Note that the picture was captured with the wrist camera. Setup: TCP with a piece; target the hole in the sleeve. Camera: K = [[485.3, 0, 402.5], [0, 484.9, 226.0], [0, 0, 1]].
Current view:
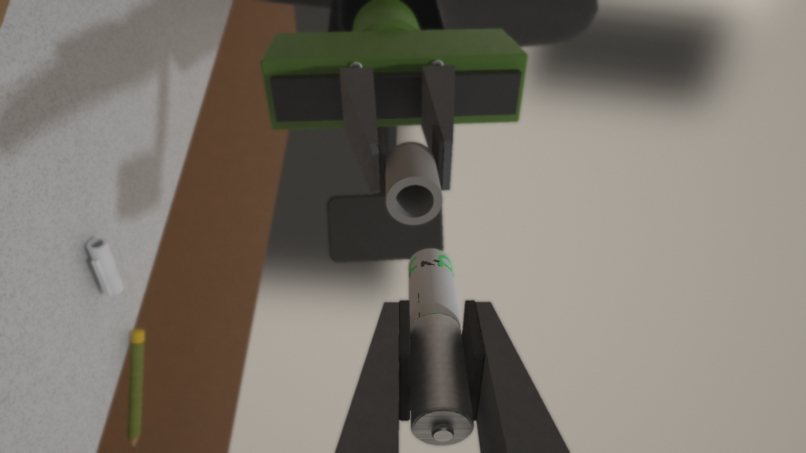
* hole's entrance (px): (414, 201)
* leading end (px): (430, 265)
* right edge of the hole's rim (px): (433, 199)
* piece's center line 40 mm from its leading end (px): (440, 408)
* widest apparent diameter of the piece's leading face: 42 px
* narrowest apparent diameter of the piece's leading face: 33 px
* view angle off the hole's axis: 32°
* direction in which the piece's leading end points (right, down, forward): [0.00, -0.55, 0.84]
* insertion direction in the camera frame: [-0.04, -0.57, 0.82]
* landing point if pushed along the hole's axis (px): (421, 201)
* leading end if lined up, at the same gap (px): (422, 265)
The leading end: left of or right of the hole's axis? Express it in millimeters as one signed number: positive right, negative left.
1.9
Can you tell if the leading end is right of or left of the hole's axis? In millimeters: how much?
right, 1.9 mm
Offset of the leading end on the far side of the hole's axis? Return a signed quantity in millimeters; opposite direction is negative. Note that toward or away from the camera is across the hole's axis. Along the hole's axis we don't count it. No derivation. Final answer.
0.3
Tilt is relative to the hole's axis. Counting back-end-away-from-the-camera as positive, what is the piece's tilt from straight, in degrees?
-2 degrees
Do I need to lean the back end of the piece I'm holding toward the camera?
No.
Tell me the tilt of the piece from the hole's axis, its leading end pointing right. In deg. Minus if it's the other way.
2
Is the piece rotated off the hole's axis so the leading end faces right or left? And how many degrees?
right, 2°
